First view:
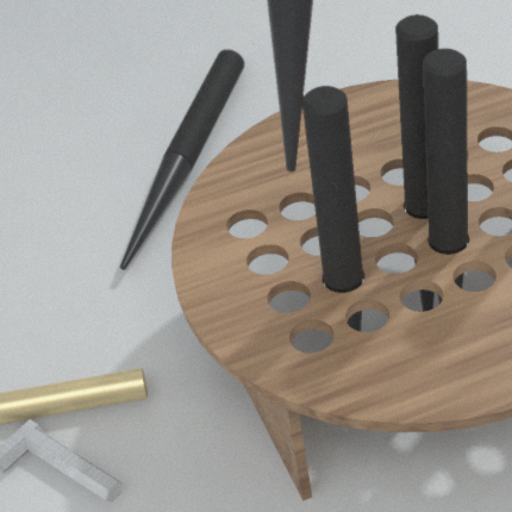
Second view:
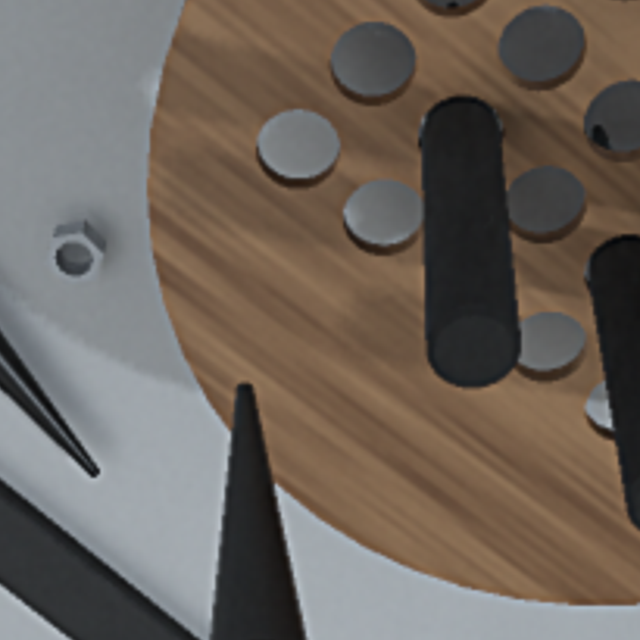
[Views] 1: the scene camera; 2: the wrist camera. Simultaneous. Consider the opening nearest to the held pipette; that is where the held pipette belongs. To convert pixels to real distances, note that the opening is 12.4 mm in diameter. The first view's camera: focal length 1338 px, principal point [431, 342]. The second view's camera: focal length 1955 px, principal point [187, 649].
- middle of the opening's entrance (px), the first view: [311, 336]
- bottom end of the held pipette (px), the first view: [291, 169]
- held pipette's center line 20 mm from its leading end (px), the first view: [290, 98]
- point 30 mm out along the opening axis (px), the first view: [300, 258]
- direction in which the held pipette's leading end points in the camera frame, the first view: [-0.07, 0.70, 0.71]
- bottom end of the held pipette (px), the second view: [244, 389]
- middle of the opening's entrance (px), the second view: [298, 150]
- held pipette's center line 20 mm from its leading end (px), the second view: [249, 486]
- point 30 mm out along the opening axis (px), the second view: [288, 240]
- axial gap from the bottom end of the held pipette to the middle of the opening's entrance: 64.7 mm
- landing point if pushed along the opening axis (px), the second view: [272, 170]
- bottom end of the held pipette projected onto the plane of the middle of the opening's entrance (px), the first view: [315, 349]

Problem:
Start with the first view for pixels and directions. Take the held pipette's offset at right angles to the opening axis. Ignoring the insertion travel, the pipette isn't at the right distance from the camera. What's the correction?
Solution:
Move it farther from the camera.

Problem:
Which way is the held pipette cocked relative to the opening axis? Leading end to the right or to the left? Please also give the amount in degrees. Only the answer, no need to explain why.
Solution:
left, 6°

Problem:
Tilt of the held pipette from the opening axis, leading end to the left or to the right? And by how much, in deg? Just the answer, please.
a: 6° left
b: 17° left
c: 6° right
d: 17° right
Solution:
a

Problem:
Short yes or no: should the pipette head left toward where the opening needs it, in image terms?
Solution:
Yes

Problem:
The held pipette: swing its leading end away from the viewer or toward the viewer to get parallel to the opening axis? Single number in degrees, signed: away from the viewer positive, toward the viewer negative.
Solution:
2

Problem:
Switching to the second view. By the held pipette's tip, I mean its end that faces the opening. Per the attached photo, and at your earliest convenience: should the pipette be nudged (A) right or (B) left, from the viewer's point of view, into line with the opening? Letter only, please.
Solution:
A

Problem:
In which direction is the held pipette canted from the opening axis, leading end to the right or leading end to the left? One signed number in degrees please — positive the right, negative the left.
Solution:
-6

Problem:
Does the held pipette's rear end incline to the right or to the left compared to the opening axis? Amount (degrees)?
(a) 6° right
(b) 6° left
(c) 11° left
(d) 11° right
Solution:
a
